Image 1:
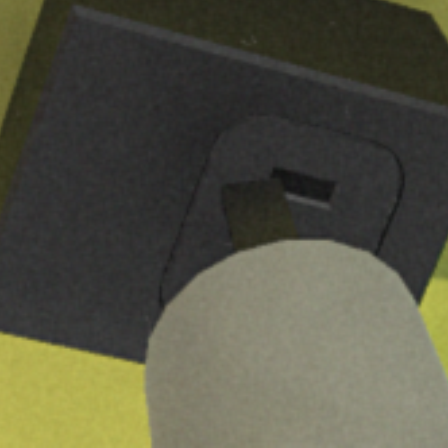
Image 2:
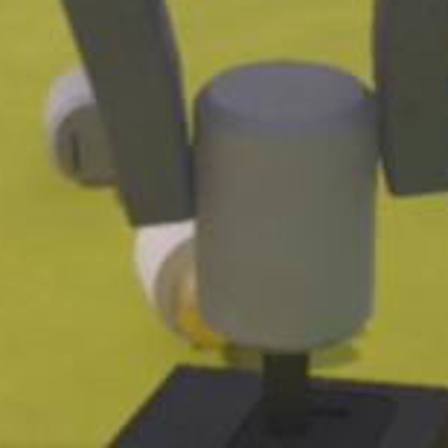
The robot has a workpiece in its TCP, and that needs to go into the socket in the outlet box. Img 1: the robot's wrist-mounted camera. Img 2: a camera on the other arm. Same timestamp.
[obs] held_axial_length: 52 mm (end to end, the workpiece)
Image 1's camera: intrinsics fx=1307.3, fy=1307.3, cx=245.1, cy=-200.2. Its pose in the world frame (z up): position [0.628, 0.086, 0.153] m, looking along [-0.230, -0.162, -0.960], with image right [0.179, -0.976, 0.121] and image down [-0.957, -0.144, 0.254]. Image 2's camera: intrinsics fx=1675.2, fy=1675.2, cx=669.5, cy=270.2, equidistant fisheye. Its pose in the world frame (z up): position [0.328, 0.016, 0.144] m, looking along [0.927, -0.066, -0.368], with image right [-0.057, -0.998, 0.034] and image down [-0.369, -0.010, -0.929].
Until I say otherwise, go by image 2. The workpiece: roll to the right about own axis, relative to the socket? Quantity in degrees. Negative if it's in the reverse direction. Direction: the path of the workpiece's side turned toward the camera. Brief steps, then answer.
Across its tip, its midline runs from (265, 412) to (306, 411)
Matched to the socket, that would run from (266, 408) to (305, 415)
So it's rolled about 21° to the right
Answer: 21
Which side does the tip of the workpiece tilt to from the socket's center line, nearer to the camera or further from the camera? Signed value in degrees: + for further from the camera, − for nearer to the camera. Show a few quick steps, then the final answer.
Tip at (285, 411)
50 mm back along its center line: (286, 98)
If it were straight, that would be at (268, 89)
The difference has a component of 8.1 px nearer to the camera
At about 1.93 px/mm, that's 8.1 / 1.93 = 4.2 mm
Its tail end leans asin(4.2 / 50) = 5° that way, so its tip points further from the camera
Answer: 5
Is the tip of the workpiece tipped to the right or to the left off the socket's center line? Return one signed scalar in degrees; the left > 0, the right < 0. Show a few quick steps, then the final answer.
Tip at (285, 411)
50 mm back along its center line: (286, 98)
If it were straight, that would be at (268, 89)
The difference has a component of 17.6 px to the right
At about 7.16 px/mm, that's 17.6 / 7.16 = 2.5 mm
Its tail end leans asin(2.5 / 50) = 3° that way, so its tip points to the left
Answer: 3
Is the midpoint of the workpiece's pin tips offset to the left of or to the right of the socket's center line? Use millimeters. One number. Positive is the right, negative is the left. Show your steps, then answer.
Tip at (285, 411), socket at (311, 429)
Gap along the axis ≈ 2.3 mm
Pushed straight in, it lands at (286, 425)
Its miss has a component of 24.8 px to the left
Scale that way ≈ 6.6 px/mm
Offset = 24.8 / 6.6 = 3.8 mm
Answer: -3.8
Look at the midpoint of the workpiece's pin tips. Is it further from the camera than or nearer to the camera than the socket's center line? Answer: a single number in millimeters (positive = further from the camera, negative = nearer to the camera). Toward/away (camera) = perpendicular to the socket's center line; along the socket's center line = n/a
2.1
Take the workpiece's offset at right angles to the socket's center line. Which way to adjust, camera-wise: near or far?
Near.
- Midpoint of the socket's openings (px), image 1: (281, 238)
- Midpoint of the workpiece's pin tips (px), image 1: (250, 235)
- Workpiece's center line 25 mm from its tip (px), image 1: (299, 417)
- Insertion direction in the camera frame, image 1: [-0.12, -0.25, 0.96]
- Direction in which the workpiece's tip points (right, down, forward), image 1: [-0.17, -0.33, 0.93]
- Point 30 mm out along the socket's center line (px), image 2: (301, 242)
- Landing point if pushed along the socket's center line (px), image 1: (247, 223)
